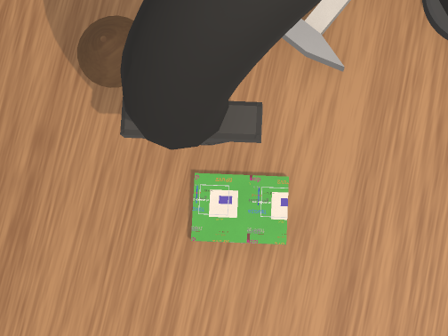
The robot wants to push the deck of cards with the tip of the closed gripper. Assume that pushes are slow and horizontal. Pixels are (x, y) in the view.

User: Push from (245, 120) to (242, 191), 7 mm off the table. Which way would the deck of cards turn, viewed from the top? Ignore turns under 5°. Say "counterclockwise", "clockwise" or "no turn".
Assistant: no turn
